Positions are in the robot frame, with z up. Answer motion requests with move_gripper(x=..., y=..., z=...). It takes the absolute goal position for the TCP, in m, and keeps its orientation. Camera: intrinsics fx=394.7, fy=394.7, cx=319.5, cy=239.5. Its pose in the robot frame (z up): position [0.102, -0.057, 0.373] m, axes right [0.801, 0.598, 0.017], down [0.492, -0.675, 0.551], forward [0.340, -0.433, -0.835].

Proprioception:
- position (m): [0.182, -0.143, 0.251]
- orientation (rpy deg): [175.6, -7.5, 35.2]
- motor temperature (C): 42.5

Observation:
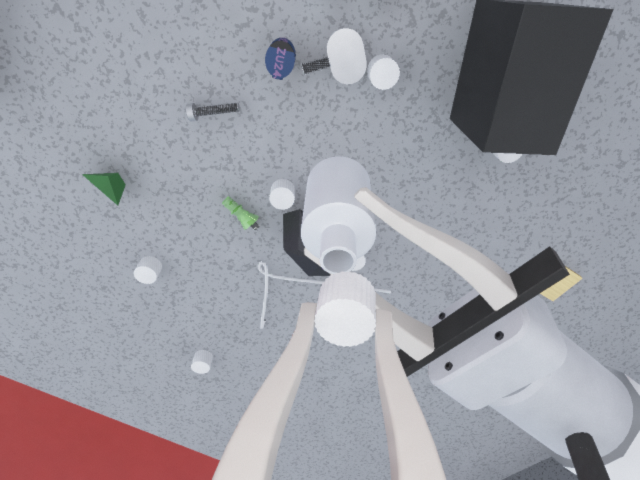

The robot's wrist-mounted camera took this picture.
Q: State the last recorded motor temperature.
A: 42.5 C
